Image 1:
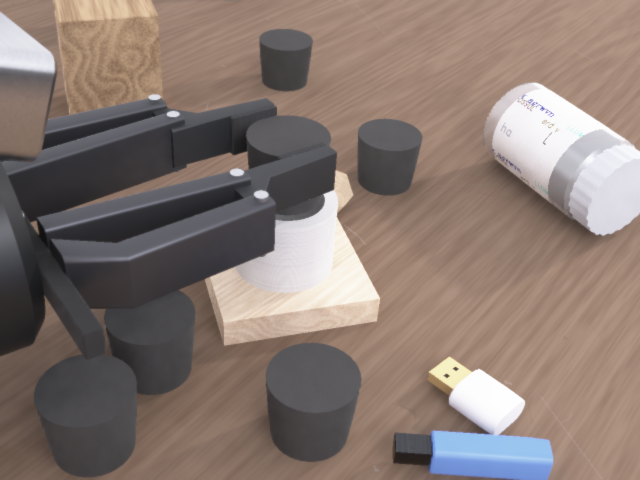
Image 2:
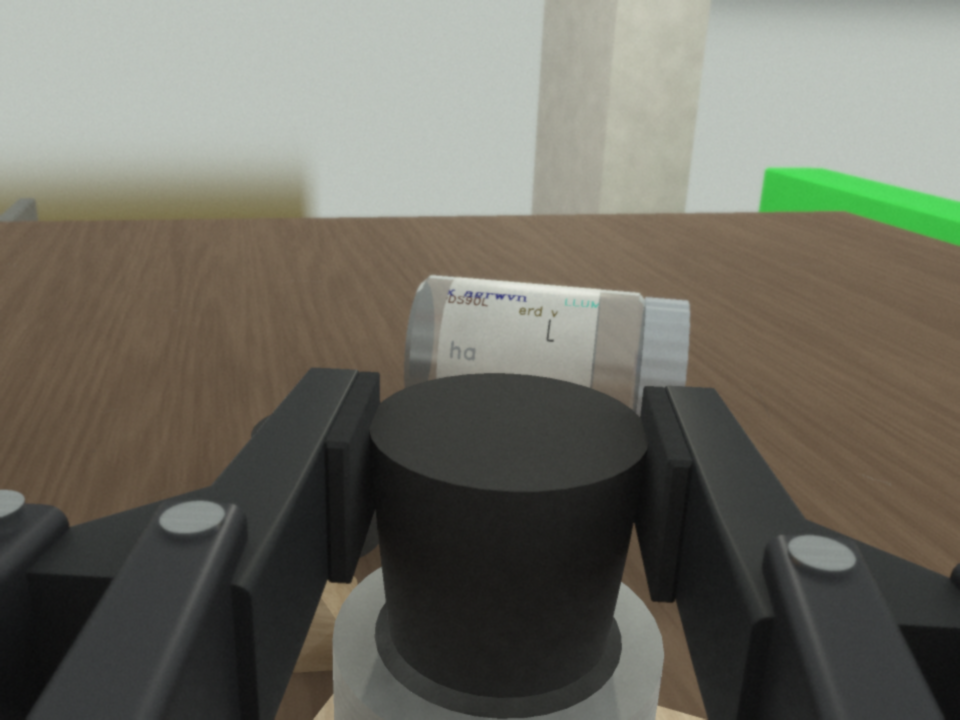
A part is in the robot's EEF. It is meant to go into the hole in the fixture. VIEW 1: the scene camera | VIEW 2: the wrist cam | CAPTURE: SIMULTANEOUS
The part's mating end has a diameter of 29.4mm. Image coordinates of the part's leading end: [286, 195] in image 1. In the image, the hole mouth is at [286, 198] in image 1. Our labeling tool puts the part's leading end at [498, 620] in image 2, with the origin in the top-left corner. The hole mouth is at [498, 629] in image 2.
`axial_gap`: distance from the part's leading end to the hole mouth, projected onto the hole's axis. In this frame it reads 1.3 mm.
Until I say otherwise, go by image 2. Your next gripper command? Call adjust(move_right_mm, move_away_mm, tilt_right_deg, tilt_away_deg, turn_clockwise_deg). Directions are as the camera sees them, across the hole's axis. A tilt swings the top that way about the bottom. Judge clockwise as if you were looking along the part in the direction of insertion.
adjust(0.0, 0.0, 0, 0, 0)
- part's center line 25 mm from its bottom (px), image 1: [288, 138]
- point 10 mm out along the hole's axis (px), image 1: [287, 176]
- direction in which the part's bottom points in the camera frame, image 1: [-0.06, 0.80, 0.59]
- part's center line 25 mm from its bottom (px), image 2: [508, 435]
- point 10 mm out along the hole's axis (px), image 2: [502, 559]
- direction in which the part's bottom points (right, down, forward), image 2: [-0.04, 0.94, 0.35]
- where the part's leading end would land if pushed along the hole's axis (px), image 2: [498, 628]
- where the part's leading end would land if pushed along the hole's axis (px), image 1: [286, 198]
